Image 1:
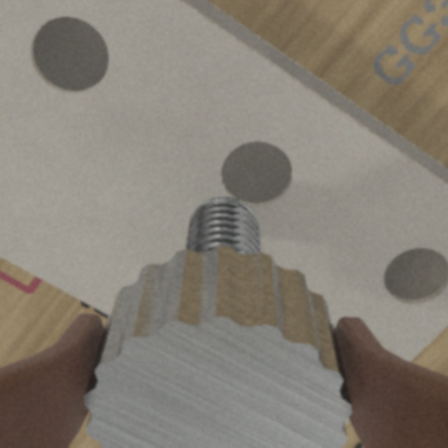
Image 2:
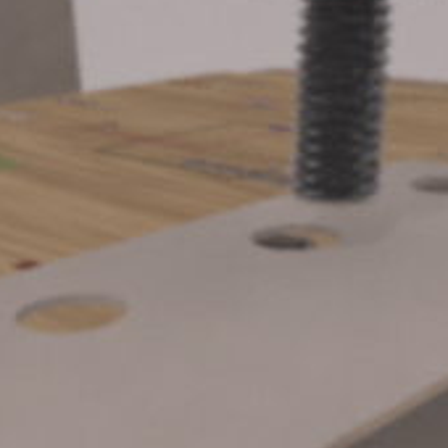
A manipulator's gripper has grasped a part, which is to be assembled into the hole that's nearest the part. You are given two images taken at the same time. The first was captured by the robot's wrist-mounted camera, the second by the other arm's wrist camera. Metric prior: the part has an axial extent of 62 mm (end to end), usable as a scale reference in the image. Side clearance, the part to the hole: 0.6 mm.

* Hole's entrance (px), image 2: (295,236)
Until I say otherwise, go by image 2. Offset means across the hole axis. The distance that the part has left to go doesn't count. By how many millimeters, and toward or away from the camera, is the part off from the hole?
11 mm toward the camera.
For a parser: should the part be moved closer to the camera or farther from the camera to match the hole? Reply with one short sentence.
It should be moved farther from the camera.
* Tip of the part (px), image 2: (334,194)
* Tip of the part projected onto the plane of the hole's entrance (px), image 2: (334,249)
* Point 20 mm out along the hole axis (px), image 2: (293,149)
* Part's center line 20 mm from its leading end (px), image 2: (340,99)
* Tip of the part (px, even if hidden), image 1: (224,225)
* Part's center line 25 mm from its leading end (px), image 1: (222,284)
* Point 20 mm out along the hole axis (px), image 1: (260,207)
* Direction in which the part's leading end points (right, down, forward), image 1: [0.01, -0.41, 0.91]
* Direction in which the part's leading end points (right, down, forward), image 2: [-0.02, 0.91, 0.41]
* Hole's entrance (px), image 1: (256,174)
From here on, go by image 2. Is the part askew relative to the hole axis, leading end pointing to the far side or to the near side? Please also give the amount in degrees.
1 degree to the far side
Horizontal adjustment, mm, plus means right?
-9 mm
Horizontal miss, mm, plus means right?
9 mm
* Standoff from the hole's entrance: 12 mm
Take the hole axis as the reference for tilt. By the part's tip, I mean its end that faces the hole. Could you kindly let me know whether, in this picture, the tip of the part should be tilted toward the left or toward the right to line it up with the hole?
The tip should be tilted toward the right.
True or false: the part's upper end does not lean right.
false
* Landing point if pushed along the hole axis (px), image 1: (224,204)
